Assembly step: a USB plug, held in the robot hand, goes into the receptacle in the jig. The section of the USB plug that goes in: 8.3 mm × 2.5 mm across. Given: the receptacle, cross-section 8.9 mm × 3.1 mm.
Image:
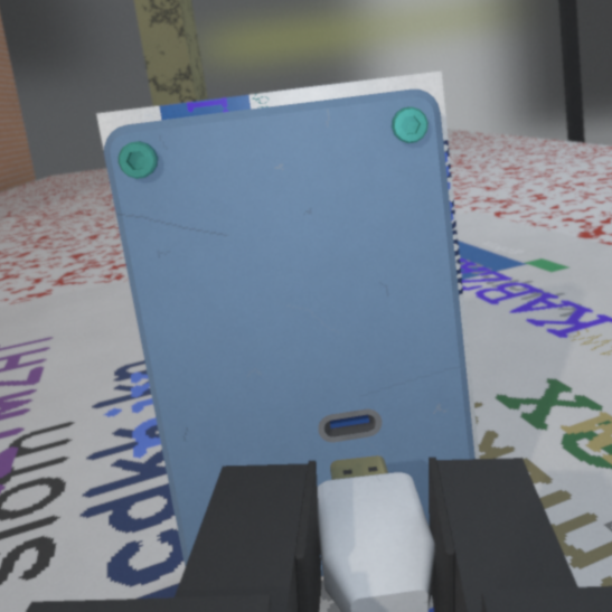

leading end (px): (357, 464)
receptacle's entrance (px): (350, 425)
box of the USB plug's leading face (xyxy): [329, 454, 384, 473]
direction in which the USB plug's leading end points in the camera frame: [-0.15, -0.23, 0.96]
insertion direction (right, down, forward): [-0.08, -0.17, 0.98]
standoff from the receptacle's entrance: 13.4 mm
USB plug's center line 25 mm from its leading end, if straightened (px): (373, 591)
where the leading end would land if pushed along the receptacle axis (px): (351, 419)
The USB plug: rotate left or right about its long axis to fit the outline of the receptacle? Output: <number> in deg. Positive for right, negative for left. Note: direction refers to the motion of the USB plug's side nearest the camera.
-5.4
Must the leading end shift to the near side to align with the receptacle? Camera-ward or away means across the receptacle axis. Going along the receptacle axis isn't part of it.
no
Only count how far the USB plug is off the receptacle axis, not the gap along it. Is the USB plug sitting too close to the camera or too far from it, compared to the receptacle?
Too close
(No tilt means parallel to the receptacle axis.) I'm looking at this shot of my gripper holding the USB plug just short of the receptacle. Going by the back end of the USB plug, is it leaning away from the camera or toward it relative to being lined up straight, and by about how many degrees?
Away from the camera, 4.0°
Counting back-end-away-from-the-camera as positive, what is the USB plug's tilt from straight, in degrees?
4.0 degrees
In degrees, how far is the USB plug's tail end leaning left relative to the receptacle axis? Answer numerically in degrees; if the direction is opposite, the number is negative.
-3.3
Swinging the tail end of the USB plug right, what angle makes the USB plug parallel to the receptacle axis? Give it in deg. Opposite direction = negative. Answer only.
-3.3
